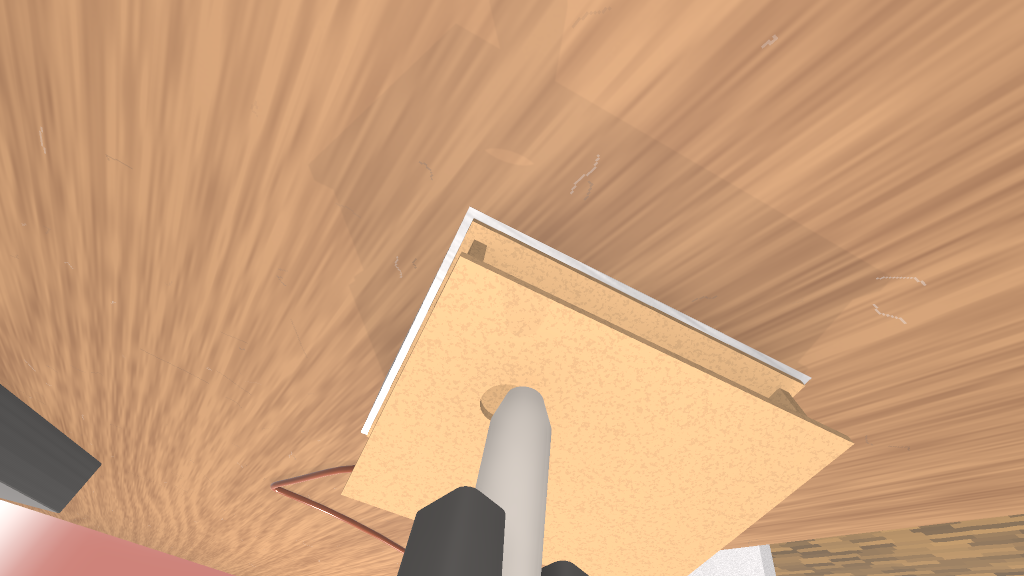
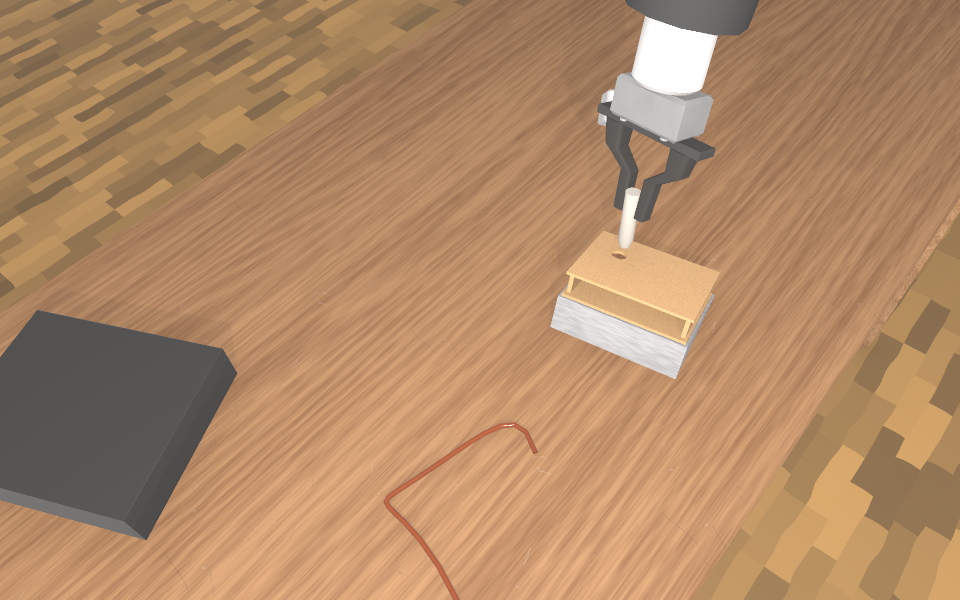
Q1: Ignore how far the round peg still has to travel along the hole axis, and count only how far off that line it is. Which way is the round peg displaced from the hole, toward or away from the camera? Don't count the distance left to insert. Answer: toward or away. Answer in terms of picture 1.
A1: toward
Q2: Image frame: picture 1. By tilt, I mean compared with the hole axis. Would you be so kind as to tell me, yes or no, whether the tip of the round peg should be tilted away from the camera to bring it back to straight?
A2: Yes
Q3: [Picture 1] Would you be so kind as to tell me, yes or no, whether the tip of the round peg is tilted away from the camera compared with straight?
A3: No
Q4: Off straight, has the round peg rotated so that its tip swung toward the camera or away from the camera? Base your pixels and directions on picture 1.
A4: Toward the camera
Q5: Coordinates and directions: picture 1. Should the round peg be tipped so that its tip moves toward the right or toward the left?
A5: Its tip should move toward the left.
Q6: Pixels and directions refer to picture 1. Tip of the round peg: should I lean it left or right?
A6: Left.
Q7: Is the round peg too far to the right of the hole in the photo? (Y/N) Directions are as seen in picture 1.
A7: Y
